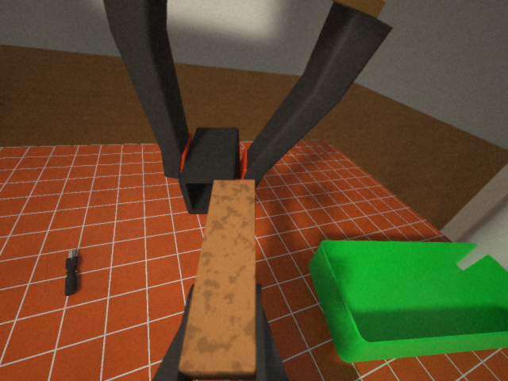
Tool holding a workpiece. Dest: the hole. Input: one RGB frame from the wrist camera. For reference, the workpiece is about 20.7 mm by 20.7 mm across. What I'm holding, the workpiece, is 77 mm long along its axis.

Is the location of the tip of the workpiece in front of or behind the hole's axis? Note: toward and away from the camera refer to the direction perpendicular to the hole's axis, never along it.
In front
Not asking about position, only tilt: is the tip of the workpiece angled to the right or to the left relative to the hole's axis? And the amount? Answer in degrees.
0°
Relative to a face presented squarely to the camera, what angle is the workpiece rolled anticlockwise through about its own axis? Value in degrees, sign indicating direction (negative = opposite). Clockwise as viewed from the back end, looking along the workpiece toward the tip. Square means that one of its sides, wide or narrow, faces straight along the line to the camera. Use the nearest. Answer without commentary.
7
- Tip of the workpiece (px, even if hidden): x=235, y=193
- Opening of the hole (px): x=209, y=197
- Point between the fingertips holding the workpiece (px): x=228, y=286
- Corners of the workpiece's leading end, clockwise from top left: x=215, y=180, x=253, y=179, x=254, y=205, x=219, y=206
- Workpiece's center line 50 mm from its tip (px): x=228, y=286
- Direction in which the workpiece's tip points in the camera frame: [0.00, -0.70, 0.71]
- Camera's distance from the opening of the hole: 13.4 cm
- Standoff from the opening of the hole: 4 mm
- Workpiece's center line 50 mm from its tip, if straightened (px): x=228, y=286
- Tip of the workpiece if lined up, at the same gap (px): x=208, y=203
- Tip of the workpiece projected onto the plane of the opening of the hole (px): x=236, y=188
